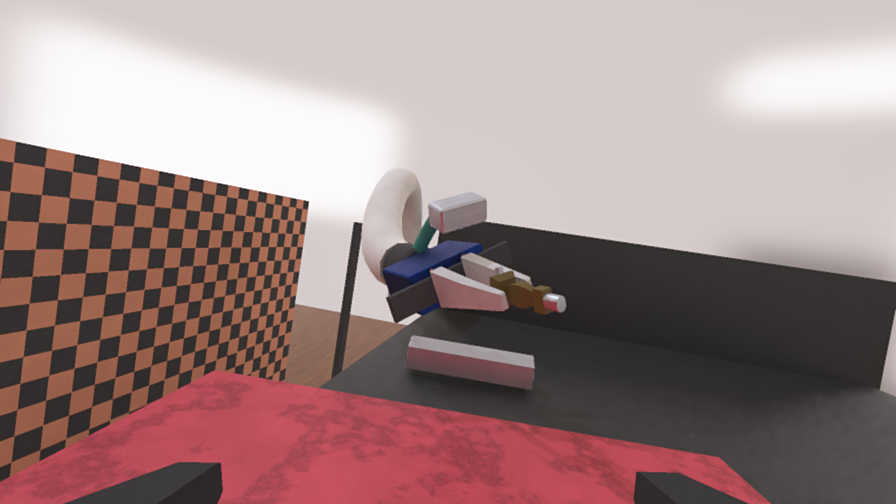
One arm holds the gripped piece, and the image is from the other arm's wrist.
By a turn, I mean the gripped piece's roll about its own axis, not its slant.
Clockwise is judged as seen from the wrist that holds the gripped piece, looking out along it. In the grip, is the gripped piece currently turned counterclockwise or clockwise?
counterclockwise
